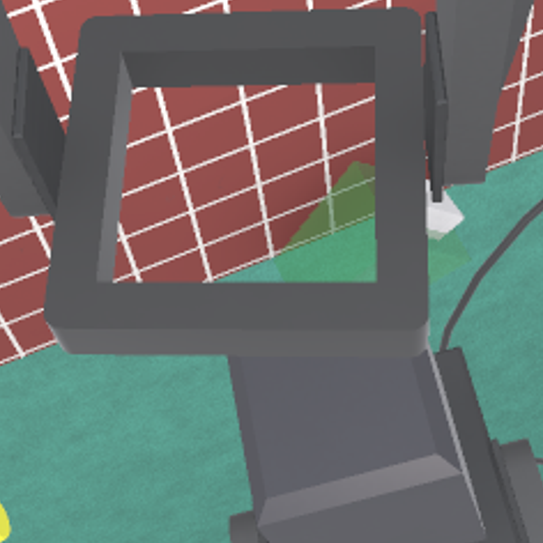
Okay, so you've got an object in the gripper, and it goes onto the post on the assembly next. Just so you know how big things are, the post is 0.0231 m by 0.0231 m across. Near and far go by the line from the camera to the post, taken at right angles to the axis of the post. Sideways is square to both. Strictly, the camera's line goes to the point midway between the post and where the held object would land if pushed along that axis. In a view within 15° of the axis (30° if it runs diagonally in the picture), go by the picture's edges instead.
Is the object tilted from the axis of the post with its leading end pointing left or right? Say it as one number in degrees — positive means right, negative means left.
-6.8
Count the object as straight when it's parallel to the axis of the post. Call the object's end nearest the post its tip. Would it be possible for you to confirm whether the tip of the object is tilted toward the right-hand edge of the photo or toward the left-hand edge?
It is tilted toward the left-hand edge.
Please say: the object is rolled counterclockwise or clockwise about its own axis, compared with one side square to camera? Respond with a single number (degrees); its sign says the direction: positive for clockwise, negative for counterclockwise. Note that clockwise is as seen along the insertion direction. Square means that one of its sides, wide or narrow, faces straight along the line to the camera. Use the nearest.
13.1
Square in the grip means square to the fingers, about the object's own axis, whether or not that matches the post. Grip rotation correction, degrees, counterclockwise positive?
+4.2°
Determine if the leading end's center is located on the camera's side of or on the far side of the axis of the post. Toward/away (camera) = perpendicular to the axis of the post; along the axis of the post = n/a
Far side
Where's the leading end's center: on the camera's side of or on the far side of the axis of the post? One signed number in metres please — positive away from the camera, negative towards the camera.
0.0060
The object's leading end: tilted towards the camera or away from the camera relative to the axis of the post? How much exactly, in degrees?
8.6° away
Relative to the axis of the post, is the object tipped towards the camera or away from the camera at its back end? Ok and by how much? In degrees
8.6° towards
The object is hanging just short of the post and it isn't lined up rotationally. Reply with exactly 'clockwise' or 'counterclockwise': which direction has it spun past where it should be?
clockwise
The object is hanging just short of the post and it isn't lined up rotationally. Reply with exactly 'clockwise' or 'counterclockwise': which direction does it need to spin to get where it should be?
counterclockwise
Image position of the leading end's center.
(247, 192)
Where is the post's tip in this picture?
(332, 397)
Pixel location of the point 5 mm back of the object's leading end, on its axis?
(241, 167)
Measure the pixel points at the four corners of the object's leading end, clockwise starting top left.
(94, 52), (420, 44), (428, 359), (57, 355)
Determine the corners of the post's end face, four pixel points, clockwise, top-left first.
(238, 346), (395, 302), (437, 453), (266, 498)
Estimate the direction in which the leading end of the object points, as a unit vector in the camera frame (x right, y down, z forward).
[0.13, 0.50, 0.85]
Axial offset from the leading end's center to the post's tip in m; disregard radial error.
0.0336 m
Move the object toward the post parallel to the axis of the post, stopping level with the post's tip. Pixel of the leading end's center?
(324, 349)
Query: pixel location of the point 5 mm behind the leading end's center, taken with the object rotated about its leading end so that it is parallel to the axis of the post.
(233, 163)
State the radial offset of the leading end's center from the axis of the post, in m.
0.0062
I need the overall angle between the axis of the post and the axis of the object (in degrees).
10.9
